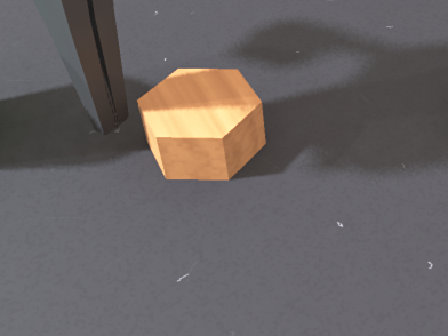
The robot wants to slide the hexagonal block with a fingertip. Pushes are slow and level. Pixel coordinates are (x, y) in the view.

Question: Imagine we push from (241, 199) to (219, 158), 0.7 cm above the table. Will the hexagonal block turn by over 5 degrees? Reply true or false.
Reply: false
